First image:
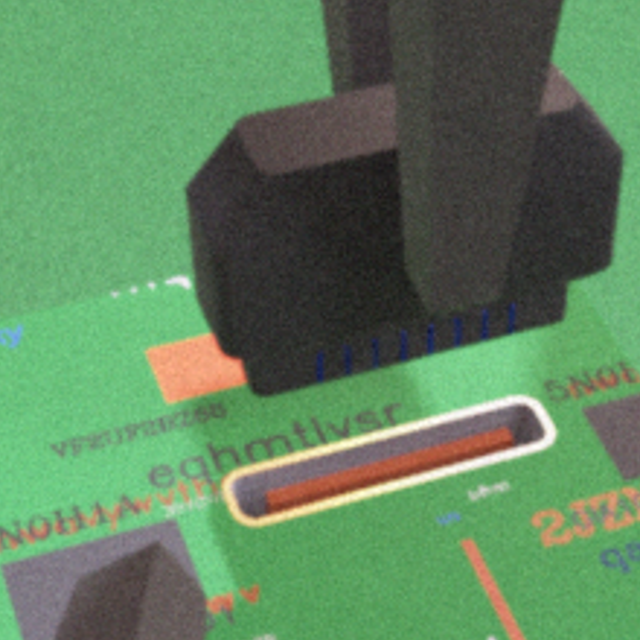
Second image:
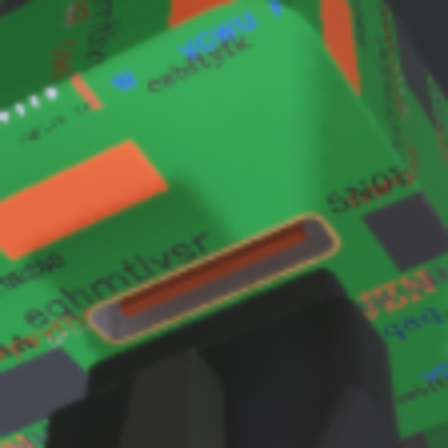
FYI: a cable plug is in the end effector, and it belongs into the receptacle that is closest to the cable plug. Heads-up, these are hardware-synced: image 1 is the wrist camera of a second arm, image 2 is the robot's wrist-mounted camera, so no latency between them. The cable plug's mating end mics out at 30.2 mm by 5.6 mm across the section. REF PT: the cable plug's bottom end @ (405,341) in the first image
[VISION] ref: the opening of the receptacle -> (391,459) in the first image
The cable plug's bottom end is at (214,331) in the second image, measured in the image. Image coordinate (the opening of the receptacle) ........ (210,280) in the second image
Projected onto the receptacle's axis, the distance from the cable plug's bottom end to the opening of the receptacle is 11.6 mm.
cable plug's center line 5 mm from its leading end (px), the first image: (406,300)
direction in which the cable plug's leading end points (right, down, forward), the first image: [-0.01, 0.68, 0.73]
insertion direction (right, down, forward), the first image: [-0.01, 0.68, 0.73]
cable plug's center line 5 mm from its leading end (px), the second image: (214,366)
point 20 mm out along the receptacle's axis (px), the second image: (208,415)
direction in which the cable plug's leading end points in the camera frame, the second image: [-0.01, -0.62, 0.79]
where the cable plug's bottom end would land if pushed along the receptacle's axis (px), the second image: (215,256)
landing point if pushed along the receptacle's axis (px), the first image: (404,431)
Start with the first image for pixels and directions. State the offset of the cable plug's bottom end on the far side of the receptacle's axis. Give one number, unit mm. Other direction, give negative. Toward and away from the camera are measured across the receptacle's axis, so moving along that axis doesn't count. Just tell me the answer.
3.6
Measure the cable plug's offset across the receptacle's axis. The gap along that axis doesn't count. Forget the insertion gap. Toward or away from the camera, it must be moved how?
Toward the camera
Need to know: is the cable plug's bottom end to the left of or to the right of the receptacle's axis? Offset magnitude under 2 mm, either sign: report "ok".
ok
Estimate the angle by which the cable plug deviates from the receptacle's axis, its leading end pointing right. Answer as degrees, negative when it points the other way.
0
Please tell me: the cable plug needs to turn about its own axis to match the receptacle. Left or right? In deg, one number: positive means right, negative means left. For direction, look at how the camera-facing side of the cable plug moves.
0
